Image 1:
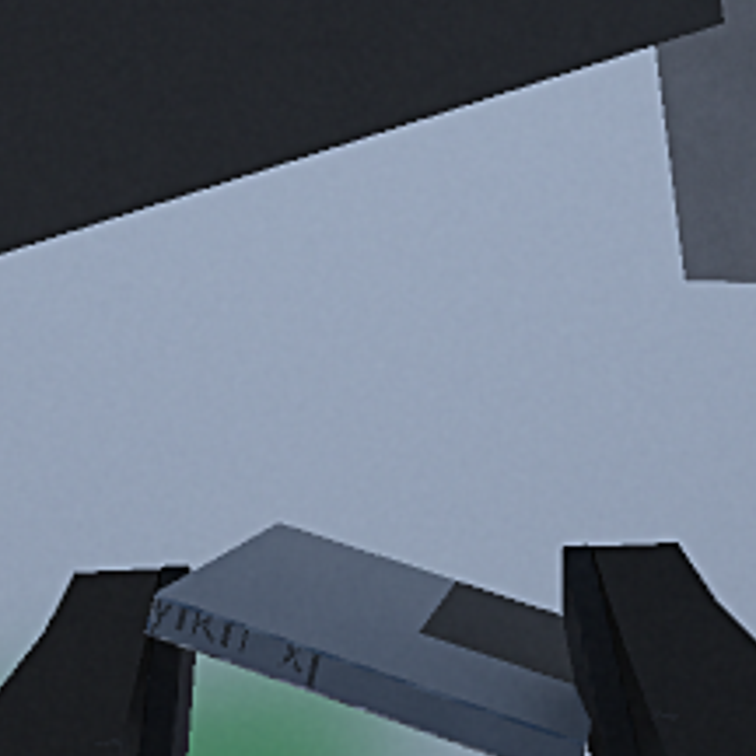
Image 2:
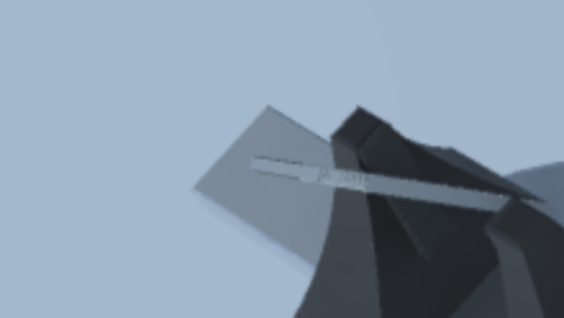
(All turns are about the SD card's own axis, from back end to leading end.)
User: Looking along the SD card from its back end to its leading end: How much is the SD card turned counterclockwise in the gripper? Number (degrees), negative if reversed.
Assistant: -18

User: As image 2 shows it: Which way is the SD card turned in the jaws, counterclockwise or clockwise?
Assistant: counterclockwise

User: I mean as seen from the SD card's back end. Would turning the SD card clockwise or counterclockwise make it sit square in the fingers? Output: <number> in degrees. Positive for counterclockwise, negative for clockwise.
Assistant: 18

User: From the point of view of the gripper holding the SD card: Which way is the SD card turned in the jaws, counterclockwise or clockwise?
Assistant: clockwise
